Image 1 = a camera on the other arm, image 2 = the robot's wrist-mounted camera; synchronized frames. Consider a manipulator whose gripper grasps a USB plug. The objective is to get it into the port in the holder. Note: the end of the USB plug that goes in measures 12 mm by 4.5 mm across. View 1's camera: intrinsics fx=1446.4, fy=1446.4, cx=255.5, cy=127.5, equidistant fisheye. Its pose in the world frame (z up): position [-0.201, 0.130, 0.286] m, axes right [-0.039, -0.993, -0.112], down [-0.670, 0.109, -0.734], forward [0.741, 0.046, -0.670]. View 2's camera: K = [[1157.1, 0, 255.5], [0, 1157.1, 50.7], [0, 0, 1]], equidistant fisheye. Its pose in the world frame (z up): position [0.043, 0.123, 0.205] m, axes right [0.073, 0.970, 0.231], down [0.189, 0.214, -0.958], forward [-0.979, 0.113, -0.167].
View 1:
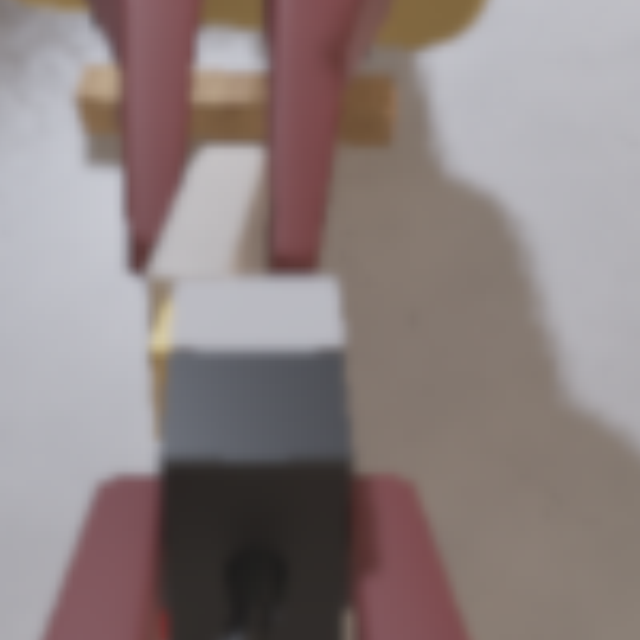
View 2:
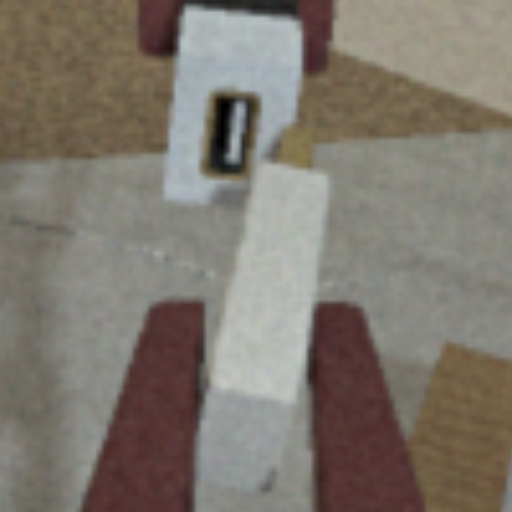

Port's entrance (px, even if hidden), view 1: (255, 378)
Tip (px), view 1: (171, 397)
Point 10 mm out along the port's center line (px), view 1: (255, 329)
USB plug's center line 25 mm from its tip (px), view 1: (207, 287)
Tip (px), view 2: (293, 162)
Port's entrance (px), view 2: (230, 136)
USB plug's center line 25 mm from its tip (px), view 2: (270, 282)
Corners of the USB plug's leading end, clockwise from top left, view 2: (284, 123), (317, 130), (301, 200), (269, 193)
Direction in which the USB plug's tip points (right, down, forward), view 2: [0.13, -0.49, 0.86]
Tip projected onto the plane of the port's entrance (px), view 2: (293, 160)
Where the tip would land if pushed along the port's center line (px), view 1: (171, 400)

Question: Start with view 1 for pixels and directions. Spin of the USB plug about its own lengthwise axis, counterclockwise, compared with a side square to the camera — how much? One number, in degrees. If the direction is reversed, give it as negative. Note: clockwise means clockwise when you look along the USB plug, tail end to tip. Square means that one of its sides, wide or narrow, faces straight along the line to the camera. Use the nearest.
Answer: -19

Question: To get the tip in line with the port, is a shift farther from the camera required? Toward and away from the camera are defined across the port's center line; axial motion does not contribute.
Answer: No

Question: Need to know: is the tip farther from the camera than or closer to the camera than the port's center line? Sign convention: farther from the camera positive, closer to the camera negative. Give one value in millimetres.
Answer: 3.3

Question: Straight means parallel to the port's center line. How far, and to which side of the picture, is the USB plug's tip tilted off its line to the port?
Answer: 7° to the left

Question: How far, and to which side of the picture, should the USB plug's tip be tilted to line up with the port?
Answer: 7° to the right

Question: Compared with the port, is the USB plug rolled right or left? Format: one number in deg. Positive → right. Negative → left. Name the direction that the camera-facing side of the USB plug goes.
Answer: -2

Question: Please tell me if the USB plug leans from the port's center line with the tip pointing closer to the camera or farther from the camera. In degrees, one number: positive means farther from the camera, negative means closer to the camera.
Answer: 0

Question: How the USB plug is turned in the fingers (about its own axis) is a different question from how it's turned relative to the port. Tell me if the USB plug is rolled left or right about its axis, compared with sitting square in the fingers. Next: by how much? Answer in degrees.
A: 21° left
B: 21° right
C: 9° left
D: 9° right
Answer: C

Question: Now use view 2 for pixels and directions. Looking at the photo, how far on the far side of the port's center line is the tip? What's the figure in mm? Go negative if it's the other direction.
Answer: 3.9

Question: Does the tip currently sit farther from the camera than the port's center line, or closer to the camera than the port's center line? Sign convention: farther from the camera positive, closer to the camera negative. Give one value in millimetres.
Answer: 3.9
